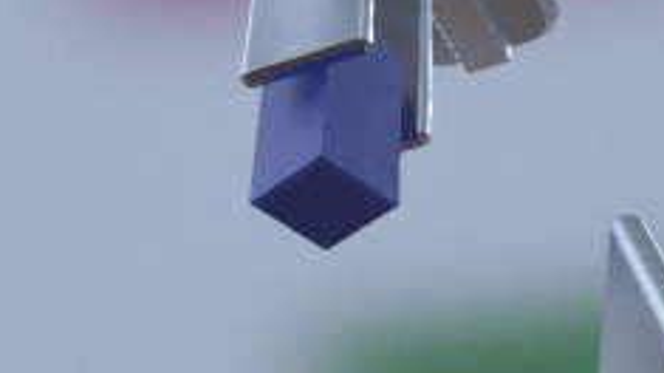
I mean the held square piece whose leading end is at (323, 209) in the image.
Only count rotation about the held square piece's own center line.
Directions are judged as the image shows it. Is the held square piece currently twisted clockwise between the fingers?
No
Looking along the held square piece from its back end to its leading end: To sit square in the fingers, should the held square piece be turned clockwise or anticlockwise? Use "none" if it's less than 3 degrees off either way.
Anticlockwise
